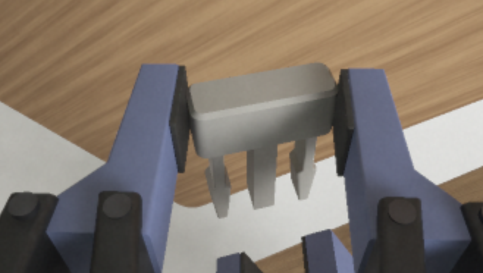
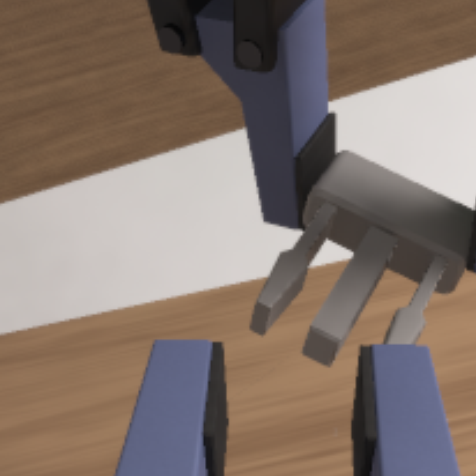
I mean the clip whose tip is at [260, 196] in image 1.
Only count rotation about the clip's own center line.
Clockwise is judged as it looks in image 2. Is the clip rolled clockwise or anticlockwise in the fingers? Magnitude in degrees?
clockwise, 16°
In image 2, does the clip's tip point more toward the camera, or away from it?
toward
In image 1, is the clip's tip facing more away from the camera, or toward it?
away
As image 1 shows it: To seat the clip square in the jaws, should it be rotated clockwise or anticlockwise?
clockwise
